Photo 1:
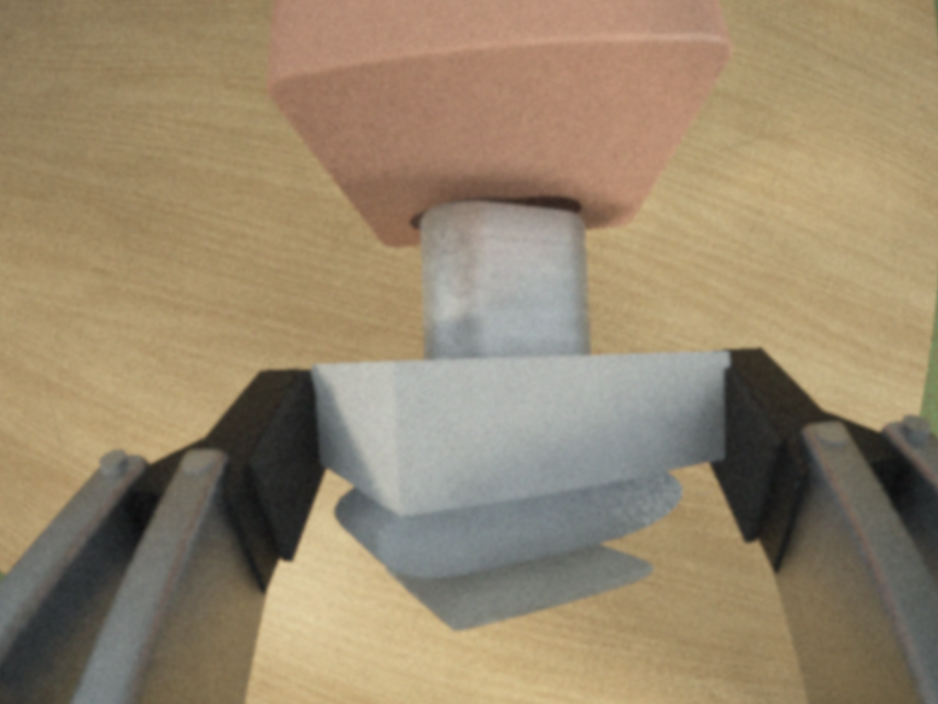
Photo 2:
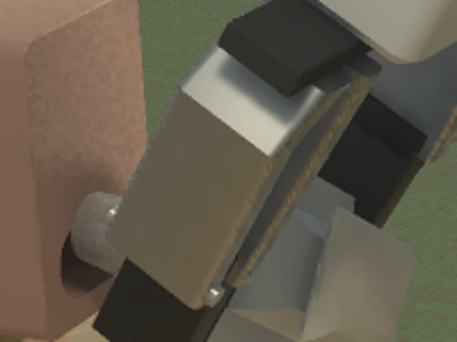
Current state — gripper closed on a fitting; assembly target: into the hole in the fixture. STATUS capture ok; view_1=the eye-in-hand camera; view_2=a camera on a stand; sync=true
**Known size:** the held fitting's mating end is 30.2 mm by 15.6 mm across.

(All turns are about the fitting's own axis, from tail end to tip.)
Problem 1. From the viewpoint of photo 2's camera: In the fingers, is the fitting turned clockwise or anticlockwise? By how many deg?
30.5° clockwise
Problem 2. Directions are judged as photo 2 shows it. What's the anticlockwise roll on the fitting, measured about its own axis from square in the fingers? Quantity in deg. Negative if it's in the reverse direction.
-30.5
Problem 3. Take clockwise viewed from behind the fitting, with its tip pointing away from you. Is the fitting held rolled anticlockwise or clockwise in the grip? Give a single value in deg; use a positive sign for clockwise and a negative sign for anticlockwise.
30.5
